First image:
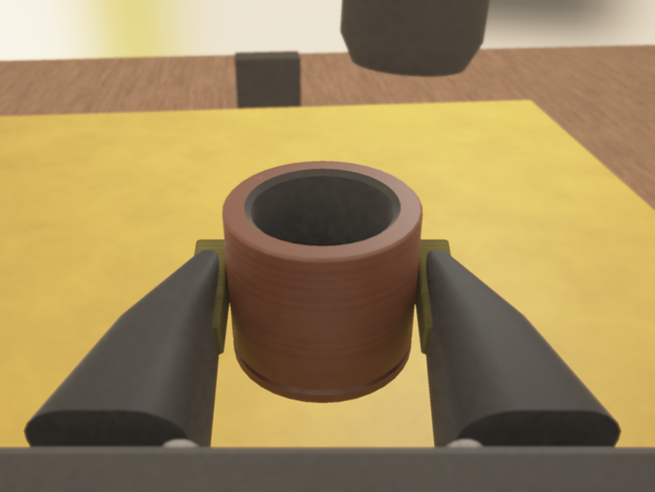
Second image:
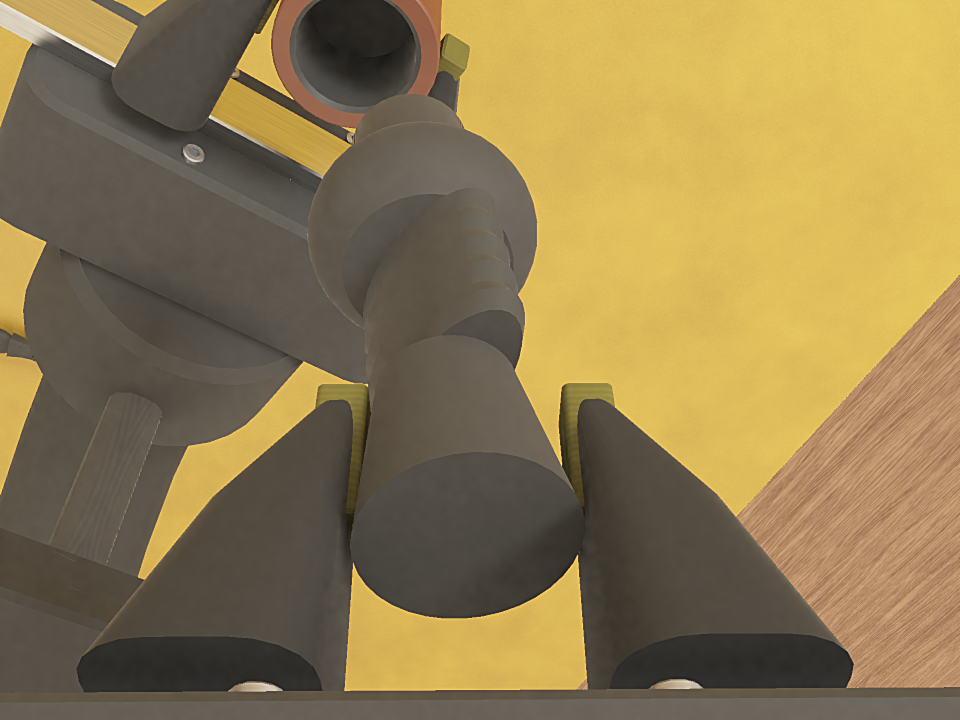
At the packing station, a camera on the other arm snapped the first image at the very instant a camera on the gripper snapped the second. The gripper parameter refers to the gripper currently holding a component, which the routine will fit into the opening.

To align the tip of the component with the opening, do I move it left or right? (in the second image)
Left
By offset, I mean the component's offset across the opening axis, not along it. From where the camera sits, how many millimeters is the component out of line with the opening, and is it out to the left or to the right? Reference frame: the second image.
12.0 mm, to the right
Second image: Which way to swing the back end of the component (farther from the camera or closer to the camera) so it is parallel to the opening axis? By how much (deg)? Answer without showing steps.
Farther, 5°
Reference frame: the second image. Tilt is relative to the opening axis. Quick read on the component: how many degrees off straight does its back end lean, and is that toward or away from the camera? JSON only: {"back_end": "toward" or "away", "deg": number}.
{"back_end": "toward", "deg": 5}
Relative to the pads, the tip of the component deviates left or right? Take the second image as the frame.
Left
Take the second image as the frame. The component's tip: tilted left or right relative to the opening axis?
Left
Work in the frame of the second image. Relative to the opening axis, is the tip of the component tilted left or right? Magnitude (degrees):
Left, 5°
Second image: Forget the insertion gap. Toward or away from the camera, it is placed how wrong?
Too far away from the camera
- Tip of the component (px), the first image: [408, 63]
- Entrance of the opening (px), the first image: [322, 203]
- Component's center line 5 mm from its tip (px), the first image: [411, 28]
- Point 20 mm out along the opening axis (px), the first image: [322, 86]
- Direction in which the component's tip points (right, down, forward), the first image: [-0.05, 0.89, 0.45]
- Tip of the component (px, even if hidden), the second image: [409, 139]
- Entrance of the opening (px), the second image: [355, 53]
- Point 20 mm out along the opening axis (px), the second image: [347, 100]
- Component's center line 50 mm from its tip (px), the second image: [430, 287]
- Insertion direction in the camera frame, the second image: [-0.01, -0.64, 0.76]
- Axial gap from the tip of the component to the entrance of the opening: 23.3 mm
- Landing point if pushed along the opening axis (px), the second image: [413, 82]
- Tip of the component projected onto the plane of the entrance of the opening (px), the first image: [399, 201]
